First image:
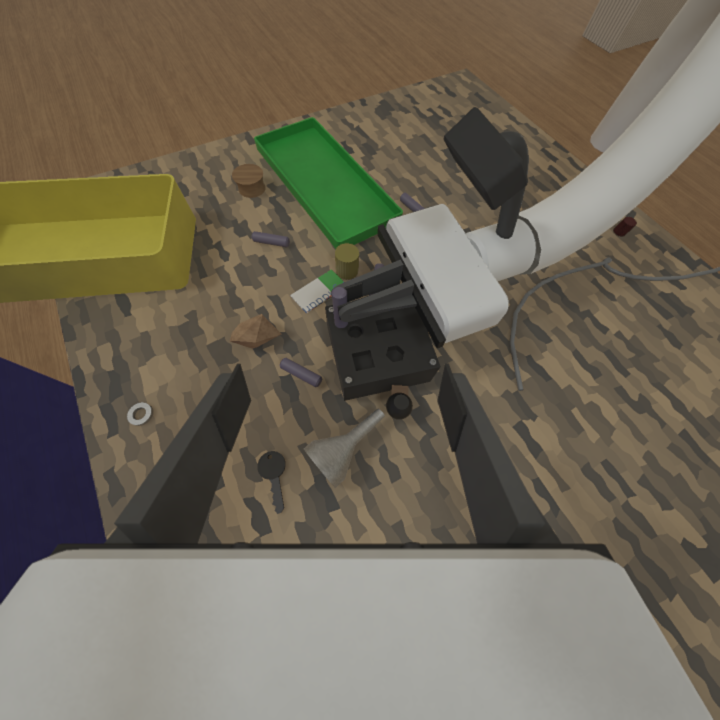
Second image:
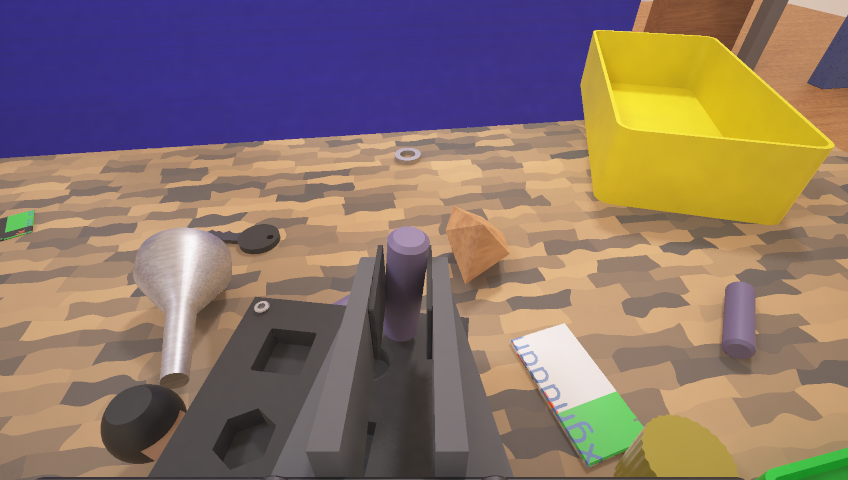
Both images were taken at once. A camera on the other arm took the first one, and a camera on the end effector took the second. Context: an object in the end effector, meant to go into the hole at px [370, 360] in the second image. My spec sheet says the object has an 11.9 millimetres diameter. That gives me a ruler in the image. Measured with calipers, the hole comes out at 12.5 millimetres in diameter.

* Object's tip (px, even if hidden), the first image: (341, 323)
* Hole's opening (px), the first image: (355, 330)
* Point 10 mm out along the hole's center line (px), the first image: (355, 325)
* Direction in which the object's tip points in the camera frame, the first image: [-0.01, 0.49, 0.87]
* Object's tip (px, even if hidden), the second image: (400, 329)
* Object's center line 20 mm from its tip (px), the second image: (404, 291)
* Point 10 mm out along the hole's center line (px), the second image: (367, 342)
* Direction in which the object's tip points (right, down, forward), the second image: [-0.10, 0.75, 0.65]
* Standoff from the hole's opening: 3.3 mm
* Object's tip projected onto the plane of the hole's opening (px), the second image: (400, 335)
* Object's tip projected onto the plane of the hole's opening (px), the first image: (341, 325)
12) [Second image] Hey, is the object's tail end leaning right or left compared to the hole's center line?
Right
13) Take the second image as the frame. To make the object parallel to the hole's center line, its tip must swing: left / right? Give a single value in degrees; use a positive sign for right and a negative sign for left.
5
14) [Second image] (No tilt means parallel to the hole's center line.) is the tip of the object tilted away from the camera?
yes
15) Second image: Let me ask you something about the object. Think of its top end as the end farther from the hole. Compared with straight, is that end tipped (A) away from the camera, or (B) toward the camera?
B
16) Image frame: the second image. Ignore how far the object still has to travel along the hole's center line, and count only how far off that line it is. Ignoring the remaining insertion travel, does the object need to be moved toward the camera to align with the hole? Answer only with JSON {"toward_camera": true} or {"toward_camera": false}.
{"toward_camera": true}
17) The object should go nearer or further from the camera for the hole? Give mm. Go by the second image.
Nearer, 8.2 mm.
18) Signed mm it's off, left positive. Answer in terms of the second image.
-11.0 mm
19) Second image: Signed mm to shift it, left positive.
11.0 mm
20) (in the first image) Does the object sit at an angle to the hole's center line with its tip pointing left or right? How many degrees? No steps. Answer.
1 degree right
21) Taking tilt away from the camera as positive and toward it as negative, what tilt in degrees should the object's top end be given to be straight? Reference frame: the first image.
-6°
